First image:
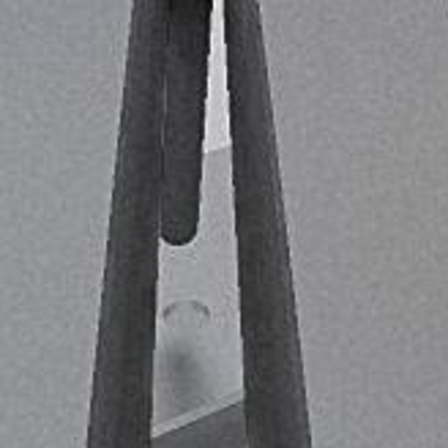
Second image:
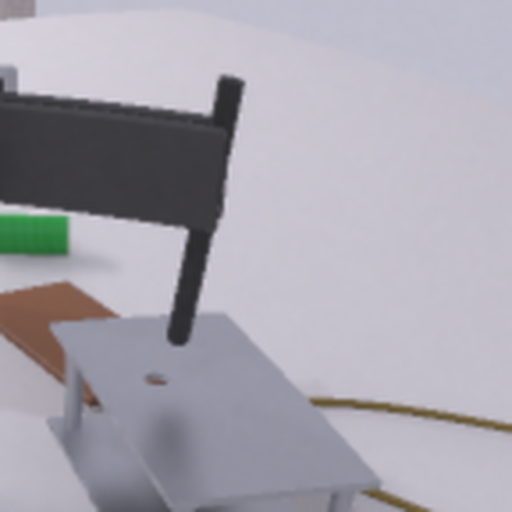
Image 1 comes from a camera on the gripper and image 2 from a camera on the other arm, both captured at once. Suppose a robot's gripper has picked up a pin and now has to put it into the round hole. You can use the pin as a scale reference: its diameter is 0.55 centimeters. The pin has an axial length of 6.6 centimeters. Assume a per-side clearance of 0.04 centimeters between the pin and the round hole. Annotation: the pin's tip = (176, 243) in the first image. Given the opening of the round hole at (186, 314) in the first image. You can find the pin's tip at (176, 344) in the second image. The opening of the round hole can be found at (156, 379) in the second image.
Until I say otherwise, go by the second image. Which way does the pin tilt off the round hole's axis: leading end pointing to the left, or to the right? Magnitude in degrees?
Left, 6°
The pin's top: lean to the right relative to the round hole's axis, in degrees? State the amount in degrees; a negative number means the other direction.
+6
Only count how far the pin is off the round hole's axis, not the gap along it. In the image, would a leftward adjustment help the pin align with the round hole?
Yes
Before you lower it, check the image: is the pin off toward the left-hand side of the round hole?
No
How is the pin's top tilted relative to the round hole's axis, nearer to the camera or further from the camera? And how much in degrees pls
Nearer, 4°
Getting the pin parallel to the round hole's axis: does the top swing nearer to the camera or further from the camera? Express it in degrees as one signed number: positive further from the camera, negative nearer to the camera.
+4
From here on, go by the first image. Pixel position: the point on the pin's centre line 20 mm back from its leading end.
(184, 103)
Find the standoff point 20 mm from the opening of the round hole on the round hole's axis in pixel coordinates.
(184, 191)
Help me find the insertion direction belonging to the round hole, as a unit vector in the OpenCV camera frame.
[0.02, 0.93, 0.36]
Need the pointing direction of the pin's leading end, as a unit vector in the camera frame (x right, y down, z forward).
[-0.05, 0.97, 0.26]
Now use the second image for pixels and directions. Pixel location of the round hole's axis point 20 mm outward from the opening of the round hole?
(163, 302)
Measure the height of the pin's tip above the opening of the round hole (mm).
9.3 mm
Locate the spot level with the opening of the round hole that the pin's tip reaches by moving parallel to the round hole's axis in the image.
(172, 379)
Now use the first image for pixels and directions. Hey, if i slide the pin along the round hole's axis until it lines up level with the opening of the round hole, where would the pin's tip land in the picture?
(177, 297)
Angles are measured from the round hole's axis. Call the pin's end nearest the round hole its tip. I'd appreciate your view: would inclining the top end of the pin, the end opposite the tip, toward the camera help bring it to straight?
Yes
